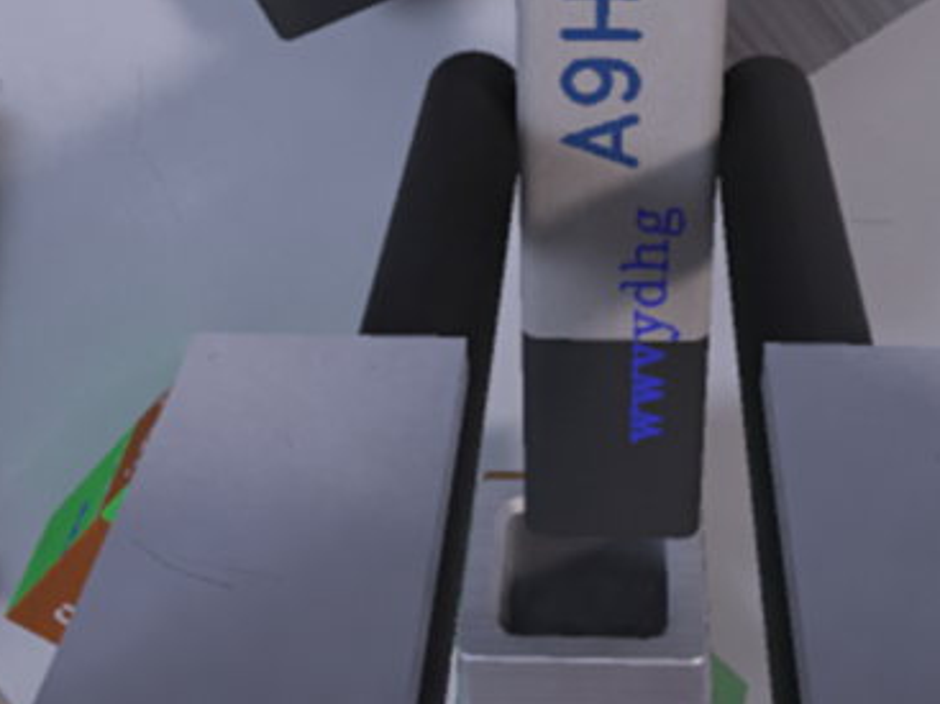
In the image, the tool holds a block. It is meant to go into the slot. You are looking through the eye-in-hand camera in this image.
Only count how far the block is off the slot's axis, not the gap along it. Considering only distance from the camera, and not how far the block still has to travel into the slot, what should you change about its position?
Move it farther from the camera
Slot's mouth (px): (584, 563)
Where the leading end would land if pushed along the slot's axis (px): (611, 576)
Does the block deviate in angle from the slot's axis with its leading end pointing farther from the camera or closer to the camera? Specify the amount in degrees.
2° closer
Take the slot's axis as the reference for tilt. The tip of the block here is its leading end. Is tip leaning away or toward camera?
toward
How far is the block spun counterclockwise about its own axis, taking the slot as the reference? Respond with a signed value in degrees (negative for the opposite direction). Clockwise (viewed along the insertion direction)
0
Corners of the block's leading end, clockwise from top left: (537, 428), (690, 431), (696, 539), (527, 536)
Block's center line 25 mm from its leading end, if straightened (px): (614, 324)
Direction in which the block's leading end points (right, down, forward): [-0.01, 0.89, 0.45]
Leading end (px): (612, 481)
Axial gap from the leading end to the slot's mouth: 16.8 mm
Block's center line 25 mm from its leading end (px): (615, 319)
